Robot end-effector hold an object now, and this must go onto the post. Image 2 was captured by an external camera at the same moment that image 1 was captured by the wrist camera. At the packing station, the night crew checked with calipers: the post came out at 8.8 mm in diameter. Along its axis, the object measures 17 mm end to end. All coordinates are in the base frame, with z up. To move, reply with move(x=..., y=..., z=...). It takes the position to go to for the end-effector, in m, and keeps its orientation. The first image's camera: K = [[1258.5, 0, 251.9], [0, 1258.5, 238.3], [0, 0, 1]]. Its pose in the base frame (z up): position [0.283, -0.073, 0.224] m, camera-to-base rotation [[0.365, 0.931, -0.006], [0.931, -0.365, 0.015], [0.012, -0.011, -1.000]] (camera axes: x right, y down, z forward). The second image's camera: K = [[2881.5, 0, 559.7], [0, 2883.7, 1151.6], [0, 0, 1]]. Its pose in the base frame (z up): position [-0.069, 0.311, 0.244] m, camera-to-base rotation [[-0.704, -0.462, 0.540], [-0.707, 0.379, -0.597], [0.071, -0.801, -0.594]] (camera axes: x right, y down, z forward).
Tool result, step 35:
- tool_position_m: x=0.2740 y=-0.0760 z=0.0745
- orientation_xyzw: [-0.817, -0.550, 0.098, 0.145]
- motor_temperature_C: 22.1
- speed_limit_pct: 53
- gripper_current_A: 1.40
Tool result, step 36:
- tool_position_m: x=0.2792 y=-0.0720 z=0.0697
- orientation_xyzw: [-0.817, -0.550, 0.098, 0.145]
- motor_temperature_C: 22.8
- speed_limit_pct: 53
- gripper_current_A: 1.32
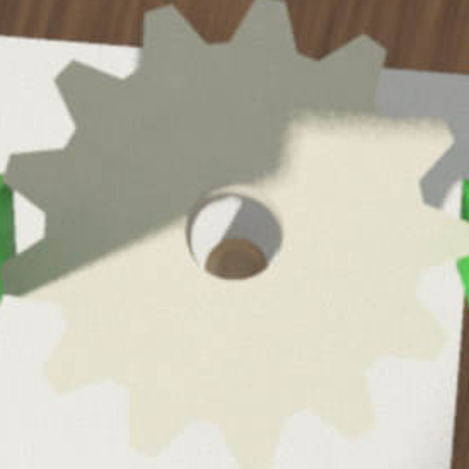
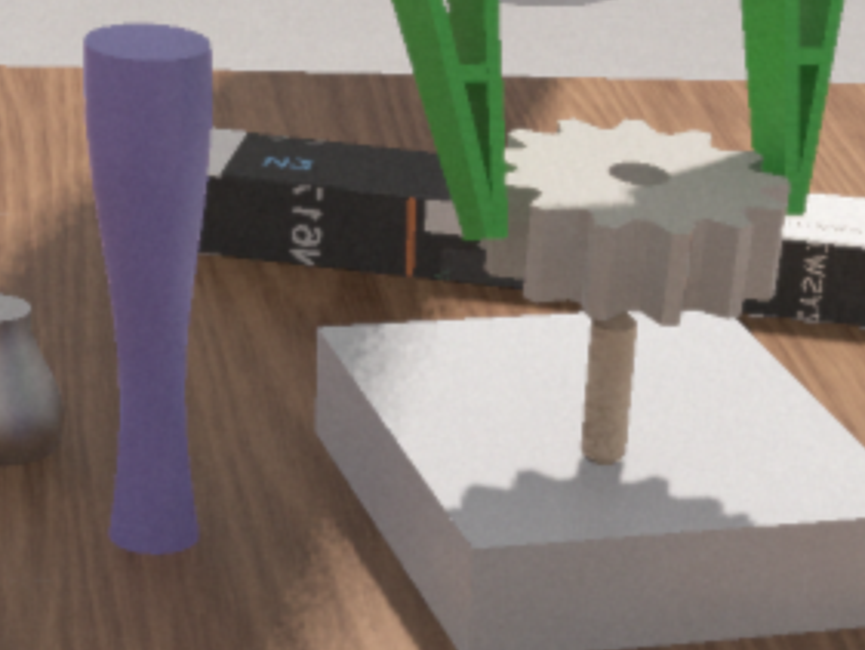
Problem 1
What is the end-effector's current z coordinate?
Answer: 0.0697 m
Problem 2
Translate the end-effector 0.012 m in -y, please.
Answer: move(x=0.2792, y=-0.0840, z=0.0697)
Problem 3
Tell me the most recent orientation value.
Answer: [-0.817, -0.550, 0.098, 0.145]
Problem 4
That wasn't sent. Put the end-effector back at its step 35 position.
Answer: move(x=0.2740, y=-0.0760, z=0.0745)
